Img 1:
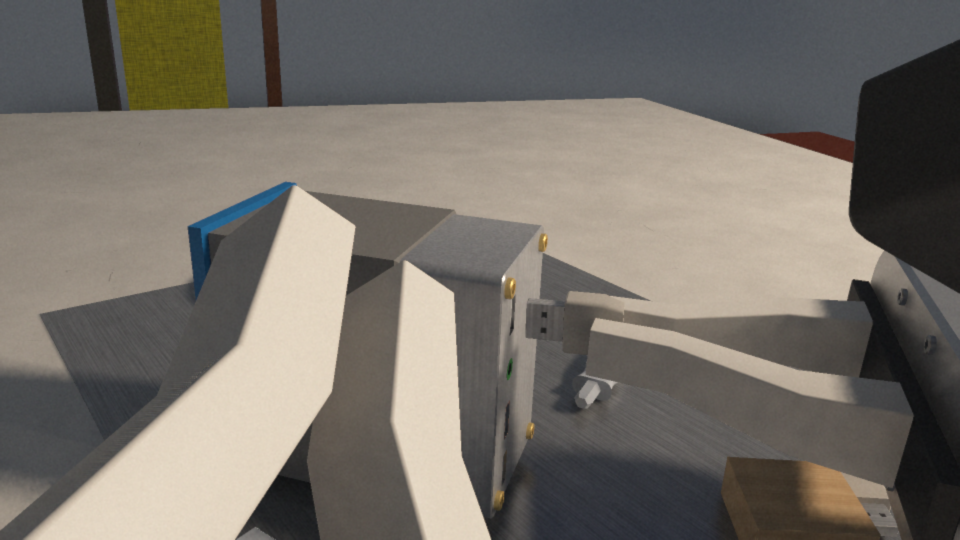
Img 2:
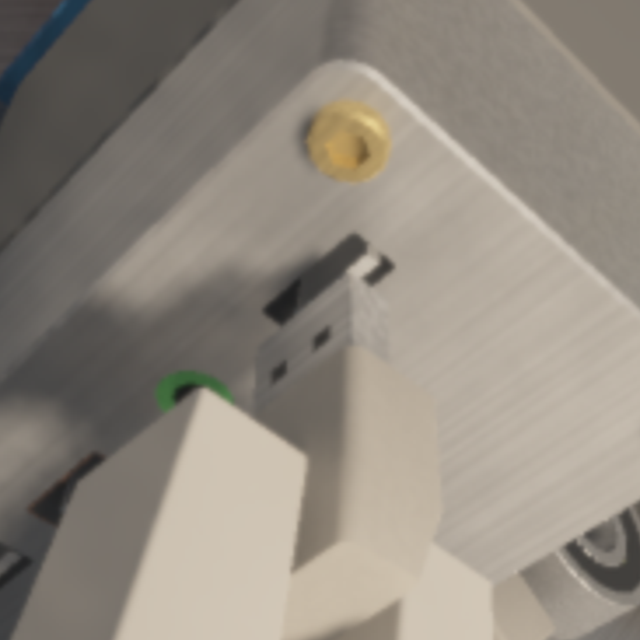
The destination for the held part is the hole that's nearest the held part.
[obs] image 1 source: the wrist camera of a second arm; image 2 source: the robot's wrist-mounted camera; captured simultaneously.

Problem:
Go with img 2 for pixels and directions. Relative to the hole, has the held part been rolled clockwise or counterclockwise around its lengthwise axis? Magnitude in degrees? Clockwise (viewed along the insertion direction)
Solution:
clockwise, 1 degree
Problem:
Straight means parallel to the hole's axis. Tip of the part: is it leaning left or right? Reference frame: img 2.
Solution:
Left.
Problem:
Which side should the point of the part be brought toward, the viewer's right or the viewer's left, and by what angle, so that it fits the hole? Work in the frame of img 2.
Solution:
The viewer's right, 5°
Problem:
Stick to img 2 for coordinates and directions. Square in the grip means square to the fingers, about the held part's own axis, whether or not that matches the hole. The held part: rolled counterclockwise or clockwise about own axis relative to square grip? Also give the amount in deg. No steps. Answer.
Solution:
0 degrees
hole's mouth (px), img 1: (512, 315)
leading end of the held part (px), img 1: (526, 317)
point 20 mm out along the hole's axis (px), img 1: (575, 325)
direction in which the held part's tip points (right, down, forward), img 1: [-0.98, -0.08, 0.20]
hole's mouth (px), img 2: (327, 288)
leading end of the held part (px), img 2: (321, 323)
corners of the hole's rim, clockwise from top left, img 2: (259, 310), (353, 230), (398, 266), (303, 343)
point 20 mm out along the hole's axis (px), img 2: (305, 451)
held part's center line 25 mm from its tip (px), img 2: (318, 553)
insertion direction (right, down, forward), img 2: [-0.01, -0.76, 0.65]
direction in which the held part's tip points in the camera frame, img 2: [-0.09, -0.78, 0.62]
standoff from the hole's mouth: 4.7 mm
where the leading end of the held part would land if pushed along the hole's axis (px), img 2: (326, 288)
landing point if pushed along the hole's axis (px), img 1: (512, 315)
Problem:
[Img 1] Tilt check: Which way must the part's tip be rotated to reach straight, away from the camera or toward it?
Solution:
The tip must be rotated 4° away from the camera.
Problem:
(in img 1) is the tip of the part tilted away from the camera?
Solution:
no
